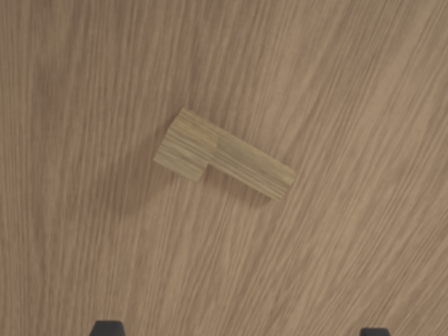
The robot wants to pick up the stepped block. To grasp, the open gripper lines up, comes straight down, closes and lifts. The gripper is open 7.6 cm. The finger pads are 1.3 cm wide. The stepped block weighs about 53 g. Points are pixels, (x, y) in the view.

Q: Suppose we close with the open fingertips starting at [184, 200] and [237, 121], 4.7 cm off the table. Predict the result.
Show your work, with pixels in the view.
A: Way in: clear.
The fingers overlap it by 1.2 cm from their tips.
Width at the pads: 2.7 cm
Once gripped, the pads press on it head-on.
Weight: about 53 g
Center of mass: [212, 151], 0.3 cm horizontally from the middle of where it's gripped
The pads can hold that.
Answer: It's held firmly, and lifts cleanly.
